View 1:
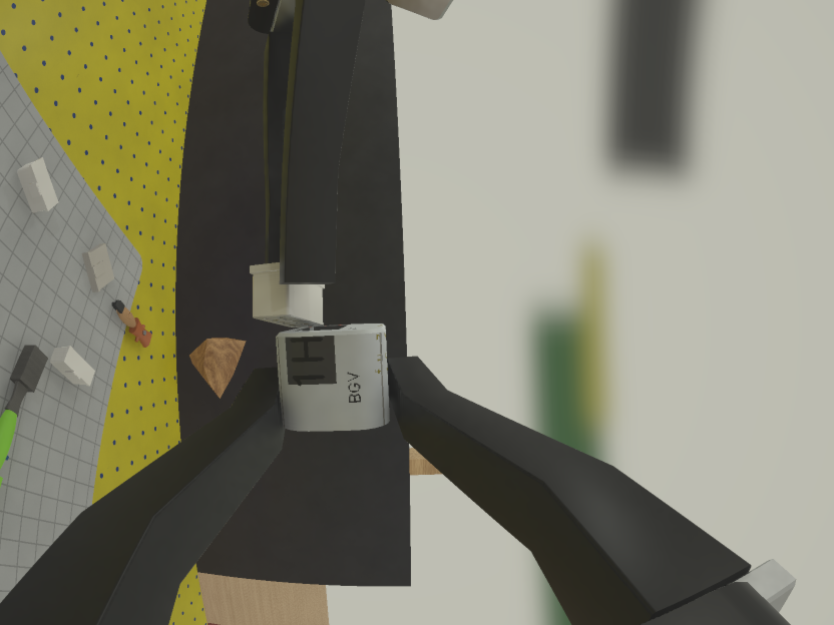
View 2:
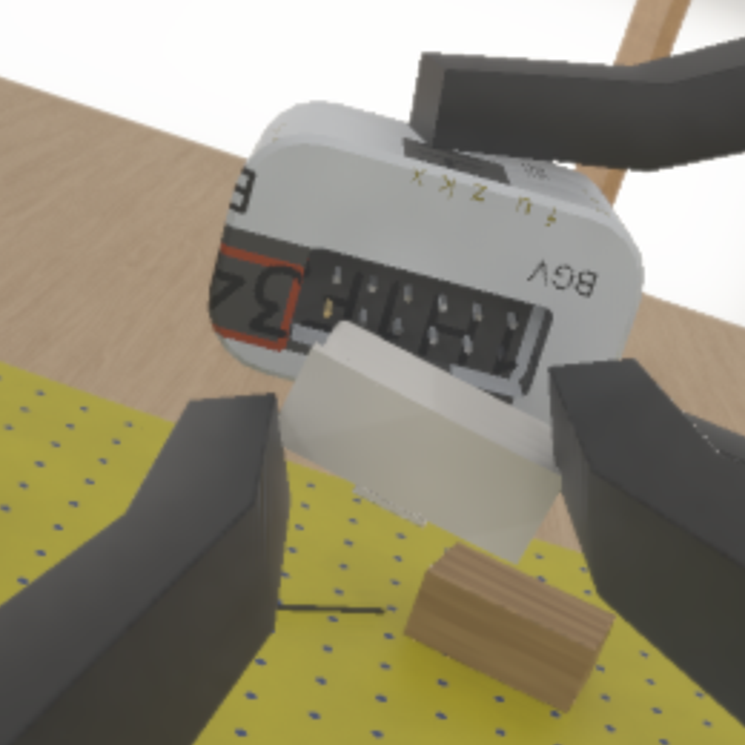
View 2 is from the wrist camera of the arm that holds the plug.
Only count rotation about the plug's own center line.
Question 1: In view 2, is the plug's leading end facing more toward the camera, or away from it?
away
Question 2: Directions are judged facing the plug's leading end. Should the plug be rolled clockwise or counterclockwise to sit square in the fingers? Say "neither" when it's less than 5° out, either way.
clockwise
